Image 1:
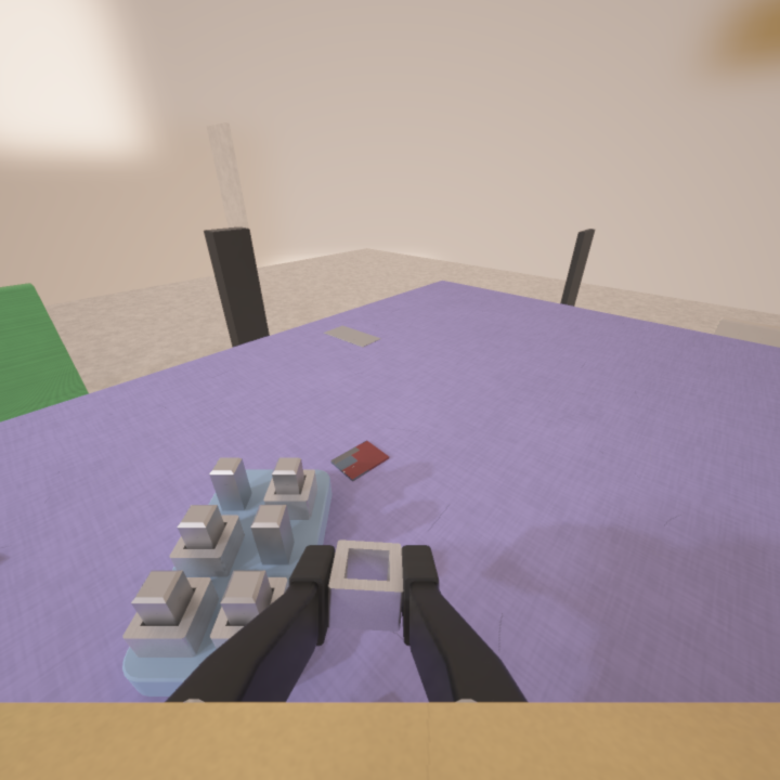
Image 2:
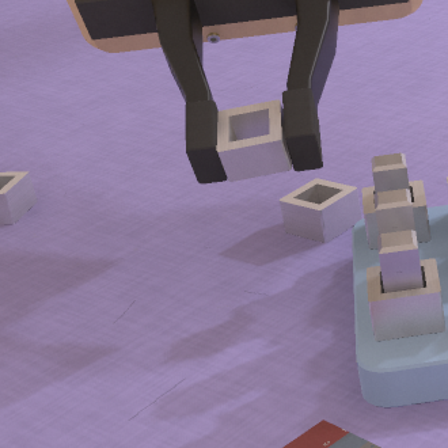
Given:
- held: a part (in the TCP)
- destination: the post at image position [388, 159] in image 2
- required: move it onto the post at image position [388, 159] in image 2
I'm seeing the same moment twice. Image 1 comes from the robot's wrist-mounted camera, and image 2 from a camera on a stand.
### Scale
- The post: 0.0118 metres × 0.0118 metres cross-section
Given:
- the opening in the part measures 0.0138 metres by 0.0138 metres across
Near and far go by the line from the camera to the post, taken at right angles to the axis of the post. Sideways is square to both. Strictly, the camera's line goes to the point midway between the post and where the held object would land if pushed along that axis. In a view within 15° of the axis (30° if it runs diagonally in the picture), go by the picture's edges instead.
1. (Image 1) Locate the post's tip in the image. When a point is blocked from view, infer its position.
(243, 584)
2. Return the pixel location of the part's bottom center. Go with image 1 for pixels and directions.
(365, 601)
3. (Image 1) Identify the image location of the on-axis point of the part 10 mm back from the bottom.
(367, 574)
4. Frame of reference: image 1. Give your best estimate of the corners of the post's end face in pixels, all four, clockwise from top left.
(234, 571), (260, 571), (252, 597), (224, 597)
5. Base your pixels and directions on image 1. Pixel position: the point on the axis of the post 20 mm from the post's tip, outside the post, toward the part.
(230, 548)
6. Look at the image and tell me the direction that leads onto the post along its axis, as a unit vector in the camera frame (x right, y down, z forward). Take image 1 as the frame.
[0.00, 0.86, 0.51]
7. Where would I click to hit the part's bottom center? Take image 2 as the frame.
(260, 156)
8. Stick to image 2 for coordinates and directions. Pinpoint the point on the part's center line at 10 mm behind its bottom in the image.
(252, 134)
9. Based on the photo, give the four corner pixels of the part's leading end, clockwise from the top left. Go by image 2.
(228, 141), (290, 129), (292, 170), (228, 183)
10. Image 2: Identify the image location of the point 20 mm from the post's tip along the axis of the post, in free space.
(380, 105)
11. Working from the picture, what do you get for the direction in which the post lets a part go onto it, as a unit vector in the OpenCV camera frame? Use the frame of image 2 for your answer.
[0.08, 0.89, 0.46]
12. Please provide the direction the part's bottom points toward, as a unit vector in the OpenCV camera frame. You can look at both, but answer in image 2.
[0.11, 0.69, 0.71]
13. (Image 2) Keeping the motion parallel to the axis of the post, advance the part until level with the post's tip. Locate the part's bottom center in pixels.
(262, 167)
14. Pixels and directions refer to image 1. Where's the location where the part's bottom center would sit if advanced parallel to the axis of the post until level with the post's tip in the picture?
(365, 608)
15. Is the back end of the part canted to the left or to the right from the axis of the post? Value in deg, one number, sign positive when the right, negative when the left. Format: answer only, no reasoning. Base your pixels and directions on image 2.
-6
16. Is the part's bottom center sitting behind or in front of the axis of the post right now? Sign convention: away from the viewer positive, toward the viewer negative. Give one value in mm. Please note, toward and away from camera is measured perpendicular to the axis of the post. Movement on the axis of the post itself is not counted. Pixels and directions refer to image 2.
11.2
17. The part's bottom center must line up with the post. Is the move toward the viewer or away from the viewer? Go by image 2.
toward
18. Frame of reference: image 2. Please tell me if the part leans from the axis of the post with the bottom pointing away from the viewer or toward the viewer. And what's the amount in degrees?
18° away
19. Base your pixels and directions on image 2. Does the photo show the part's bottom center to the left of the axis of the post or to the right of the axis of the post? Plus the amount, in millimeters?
43.1 mm left
